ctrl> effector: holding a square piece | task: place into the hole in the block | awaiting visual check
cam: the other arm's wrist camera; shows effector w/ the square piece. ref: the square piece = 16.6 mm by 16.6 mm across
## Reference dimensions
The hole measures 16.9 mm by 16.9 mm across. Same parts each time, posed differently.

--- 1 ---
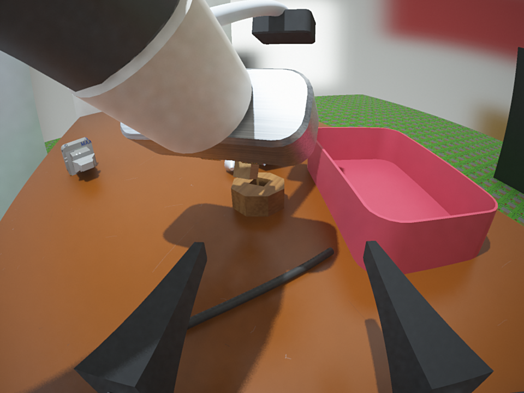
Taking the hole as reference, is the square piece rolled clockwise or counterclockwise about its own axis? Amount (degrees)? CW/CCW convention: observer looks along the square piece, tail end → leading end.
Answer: 0 degrees
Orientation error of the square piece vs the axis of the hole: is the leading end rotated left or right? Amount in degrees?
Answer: left, 9 degrees
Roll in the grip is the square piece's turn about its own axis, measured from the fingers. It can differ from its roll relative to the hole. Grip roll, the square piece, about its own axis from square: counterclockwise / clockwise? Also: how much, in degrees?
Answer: clockwise, 7 degrees
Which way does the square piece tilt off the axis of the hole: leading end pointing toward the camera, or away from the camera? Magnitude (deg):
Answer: toward, 19 degrees
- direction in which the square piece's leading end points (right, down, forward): [-0.11, 0.98, 0.17]
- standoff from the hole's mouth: 17.6 mm

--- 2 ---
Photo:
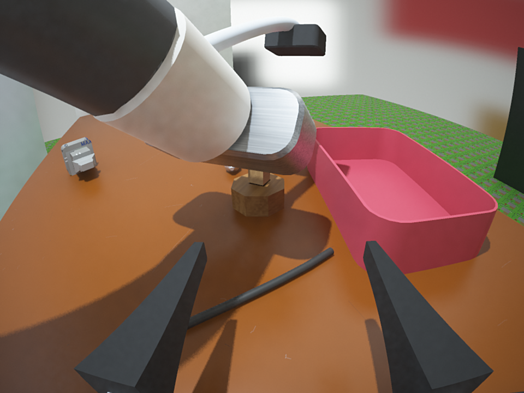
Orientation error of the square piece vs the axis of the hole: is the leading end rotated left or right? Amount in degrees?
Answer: left, 2 degrees
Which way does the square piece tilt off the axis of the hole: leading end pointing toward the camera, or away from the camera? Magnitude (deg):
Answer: toward, 2 degrees
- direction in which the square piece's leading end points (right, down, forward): [-0.01, 0.89, 0.46]
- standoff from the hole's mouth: 2.0 mm

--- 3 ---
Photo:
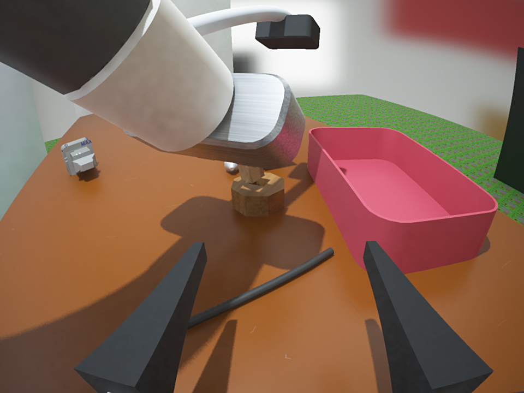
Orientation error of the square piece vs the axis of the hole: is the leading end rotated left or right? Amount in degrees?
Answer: right, 9 degrees
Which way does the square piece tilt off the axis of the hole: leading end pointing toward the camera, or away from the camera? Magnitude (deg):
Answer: away, 5 degrees
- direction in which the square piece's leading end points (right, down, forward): [0.19, 0.81, 0.56]
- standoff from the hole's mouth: 10.8 mm

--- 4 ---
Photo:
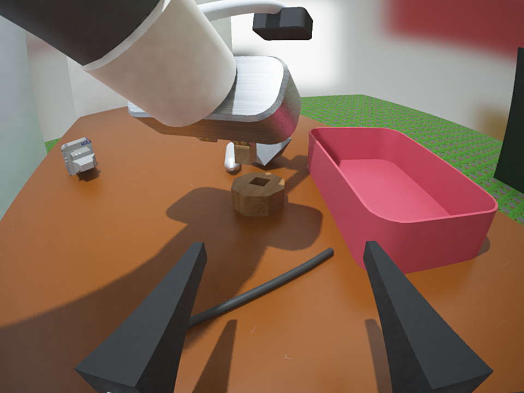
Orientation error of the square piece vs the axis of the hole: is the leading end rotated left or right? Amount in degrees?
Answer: 0 degrees
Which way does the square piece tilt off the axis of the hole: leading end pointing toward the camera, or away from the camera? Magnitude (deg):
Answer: toward, 4 degrees
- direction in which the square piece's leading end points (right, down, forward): [0.02, 0.91, 0.42]
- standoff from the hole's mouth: 21.3 mm

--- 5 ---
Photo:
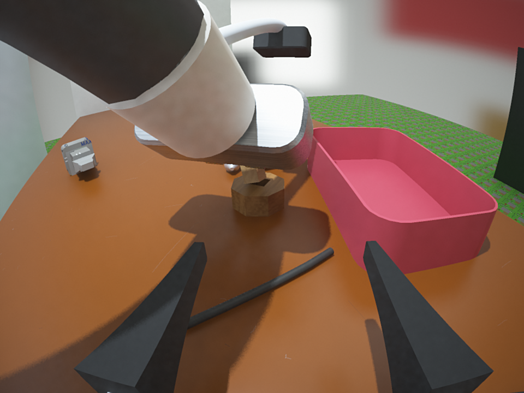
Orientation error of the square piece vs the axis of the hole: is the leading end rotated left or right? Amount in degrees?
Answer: right, 12 degrees
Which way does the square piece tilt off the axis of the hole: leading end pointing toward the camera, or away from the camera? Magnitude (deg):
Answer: toward, 16 degrees
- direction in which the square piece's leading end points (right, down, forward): [0.23, 0.95, 0.22]
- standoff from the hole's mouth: 3.9 mm

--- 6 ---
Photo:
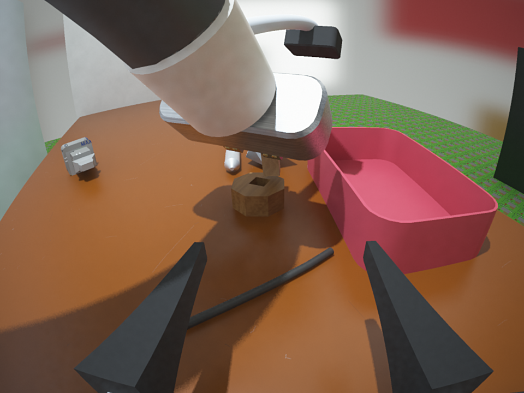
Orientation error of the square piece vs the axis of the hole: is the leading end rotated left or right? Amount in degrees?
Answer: right, 5 degrees
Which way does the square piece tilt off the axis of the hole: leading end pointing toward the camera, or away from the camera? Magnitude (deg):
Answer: away, 3 degrees
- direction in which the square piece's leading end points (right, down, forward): [0.12, 0.84, 0.53]
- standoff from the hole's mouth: 6.6 mm

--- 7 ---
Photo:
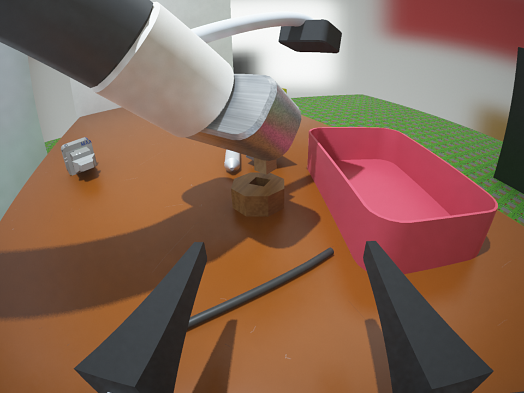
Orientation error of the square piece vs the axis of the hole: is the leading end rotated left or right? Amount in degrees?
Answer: right, 1 degree
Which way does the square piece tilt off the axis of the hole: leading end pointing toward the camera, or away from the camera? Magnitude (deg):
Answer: away, 3 degrees
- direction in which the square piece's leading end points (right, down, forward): [0.04, 0.84, 0.54]
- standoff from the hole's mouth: 8.0 mm

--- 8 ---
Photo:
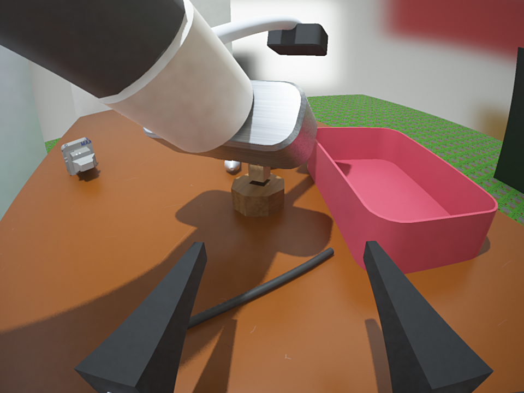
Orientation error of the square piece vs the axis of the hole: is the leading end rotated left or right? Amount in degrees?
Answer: 0 degrees
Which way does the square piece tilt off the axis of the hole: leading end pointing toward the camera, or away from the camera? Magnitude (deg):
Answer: 0 degrees
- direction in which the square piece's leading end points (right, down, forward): [0.02, 0.87, 0.49]
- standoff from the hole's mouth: 4.4 mm
